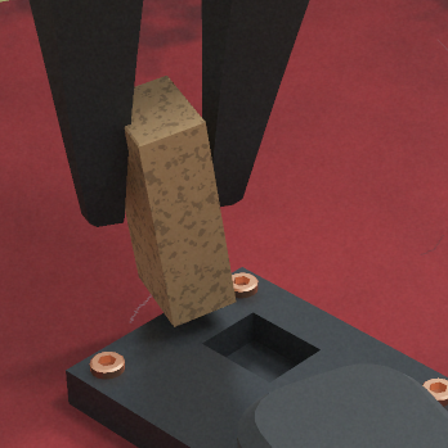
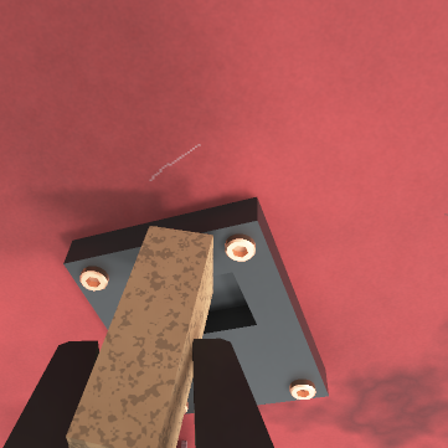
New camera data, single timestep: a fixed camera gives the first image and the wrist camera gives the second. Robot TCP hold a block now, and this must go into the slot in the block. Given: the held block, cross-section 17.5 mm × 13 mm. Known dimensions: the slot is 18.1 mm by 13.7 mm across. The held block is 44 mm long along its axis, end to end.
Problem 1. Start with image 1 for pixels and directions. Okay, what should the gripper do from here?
Swing the block's rear end 5.7 degrees right and 5.8 degrees away from the camera, pivoting on its leading end. Turn it 20.3 degrees counterclockwise, as seen from its rear end. Move the block 13.6 mm right and 13.9 mm toward the camera. Then push it straight in.

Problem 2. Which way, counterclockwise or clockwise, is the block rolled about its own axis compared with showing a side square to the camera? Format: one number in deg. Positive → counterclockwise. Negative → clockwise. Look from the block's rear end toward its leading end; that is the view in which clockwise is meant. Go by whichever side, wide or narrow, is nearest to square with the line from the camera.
16.7
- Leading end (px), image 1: (187, 290)
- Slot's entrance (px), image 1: (261, 346)
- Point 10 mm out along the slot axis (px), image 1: (259, 303)
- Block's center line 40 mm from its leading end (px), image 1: (156, 126)
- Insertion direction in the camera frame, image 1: [-0.01, 0.86, 0.51]
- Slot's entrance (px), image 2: (217, 304)
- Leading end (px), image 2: (182, 258)
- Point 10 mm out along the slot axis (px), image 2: (214, 340)
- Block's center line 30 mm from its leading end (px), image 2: (141, 391)
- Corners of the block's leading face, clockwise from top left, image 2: (150, 224), (213, 233), (213, 291), (155, 281)
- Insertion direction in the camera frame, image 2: [0.11, -0.55, 0.83]
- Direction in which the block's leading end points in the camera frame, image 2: [0.23, -0.59, 0.78]
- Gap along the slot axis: 4.1 mm
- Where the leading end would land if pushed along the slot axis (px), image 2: (184, 245)
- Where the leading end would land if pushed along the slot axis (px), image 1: (188, 307)
